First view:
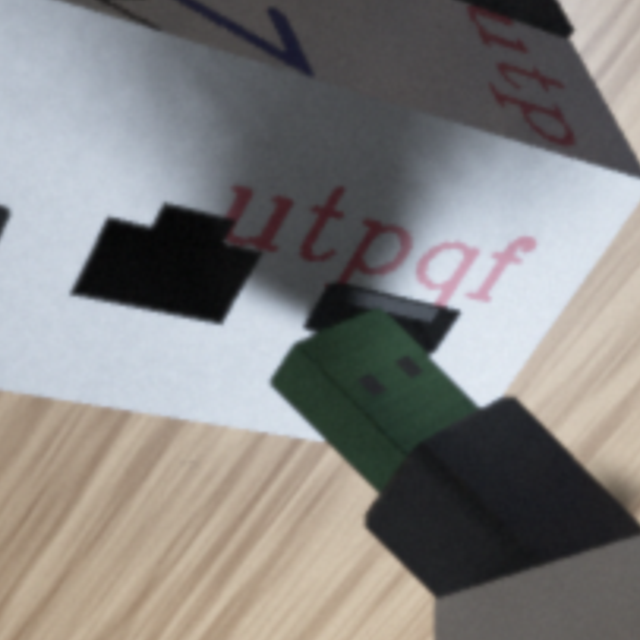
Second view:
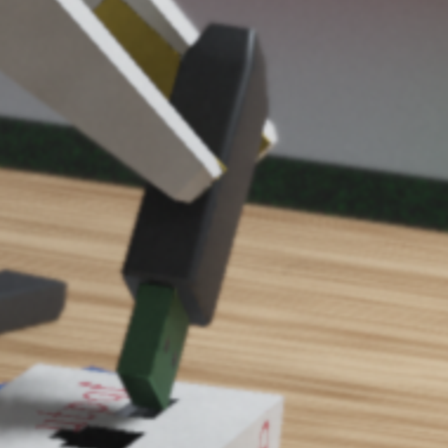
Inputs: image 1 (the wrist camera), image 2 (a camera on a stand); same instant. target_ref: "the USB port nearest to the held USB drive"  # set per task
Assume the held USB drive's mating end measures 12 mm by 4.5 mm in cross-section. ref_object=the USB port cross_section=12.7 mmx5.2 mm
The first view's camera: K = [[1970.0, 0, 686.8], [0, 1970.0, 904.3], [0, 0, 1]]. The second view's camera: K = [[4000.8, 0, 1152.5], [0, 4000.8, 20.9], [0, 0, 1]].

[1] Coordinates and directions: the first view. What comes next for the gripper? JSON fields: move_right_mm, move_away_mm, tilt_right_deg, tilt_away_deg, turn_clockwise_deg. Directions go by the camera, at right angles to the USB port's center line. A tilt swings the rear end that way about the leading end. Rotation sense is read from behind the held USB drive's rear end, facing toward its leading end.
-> {"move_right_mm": 5.0, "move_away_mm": 4.1, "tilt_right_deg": -20, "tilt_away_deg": -26, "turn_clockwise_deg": 0}
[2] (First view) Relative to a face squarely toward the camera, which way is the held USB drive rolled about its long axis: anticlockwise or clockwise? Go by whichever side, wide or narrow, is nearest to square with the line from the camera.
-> anticlockwise
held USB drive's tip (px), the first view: [323, 342]
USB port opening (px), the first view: [383, 319]
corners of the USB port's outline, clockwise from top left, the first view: [330, 279], [464, 310], [433, 357], [300, 329]
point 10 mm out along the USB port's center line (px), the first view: [427, 412]
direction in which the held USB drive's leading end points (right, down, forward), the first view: [-0.71, -0.71, -0.06]
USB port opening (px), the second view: [146, 406]
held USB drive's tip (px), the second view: [140, 392]
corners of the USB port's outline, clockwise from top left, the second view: [111, 414], [140, 393], [181, 399], [153, 420]
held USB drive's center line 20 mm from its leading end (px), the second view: [182, 243]
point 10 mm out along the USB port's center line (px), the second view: [154, 328]
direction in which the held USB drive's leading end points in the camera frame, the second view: [-0.15, 0.89, -0.43]
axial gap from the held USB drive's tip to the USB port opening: 3.3 mm
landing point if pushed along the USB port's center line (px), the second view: [138, 418]
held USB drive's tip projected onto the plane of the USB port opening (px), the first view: [309, 312]
